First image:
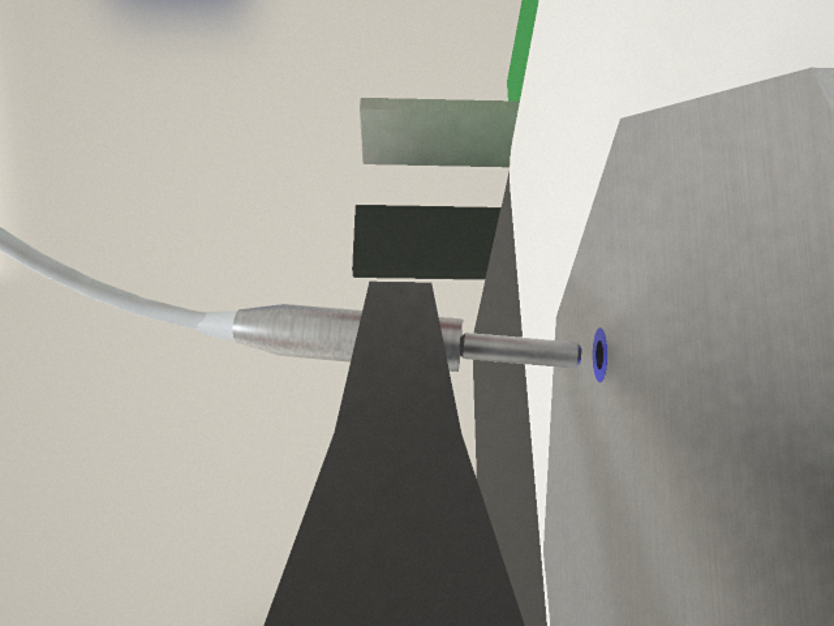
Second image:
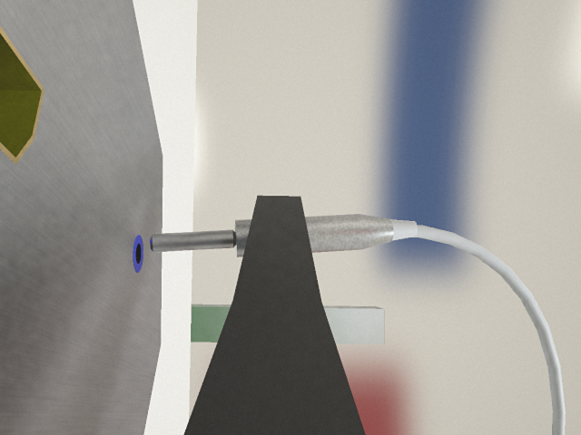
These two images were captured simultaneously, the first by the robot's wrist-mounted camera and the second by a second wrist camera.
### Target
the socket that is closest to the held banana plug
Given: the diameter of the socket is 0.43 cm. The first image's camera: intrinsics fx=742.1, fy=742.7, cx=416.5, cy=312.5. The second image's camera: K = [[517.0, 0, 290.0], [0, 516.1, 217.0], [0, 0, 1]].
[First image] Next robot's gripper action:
Swing the held banana plug's back end 4 deg down in the image and 7 deg closer to the camera, pivoting on its tip. Move the held banana plug 2 mm closer to the camera. Then slide it straight in.
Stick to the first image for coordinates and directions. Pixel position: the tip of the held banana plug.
(580, 355)
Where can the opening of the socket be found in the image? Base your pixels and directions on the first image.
(599, 355)
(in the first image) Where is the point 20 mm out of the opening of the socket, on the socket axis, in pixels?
(463, 353)
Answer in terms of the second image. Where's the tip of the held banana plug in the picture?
(150, 243)
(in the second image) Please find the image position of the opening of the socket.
(138, 253)
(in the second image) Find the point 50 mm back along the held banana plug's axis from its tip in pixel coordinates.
(377, 230)
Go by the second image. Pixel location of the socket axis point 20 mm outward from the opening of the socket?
(233, 255)
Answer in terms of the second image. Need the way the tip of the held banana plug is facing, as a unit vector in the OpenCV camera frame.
[-0.99, 0.05, -0.14]
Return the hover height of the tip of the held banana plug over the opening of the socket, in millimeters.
2 mm
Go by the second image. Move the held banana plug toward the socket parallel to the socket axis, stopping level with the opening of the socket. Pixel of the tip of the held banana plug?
(139, 243)
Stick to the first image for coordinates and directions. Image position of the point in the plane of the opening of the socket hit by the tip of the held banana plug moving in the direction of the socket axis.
(595, 355)
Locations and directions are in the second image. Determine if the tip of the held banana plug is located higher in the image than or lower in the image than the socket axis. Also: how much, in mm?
higher, 2 mm
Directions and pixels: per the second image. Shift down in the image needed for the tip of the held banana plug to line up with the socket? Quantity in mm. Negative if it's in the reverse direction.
2
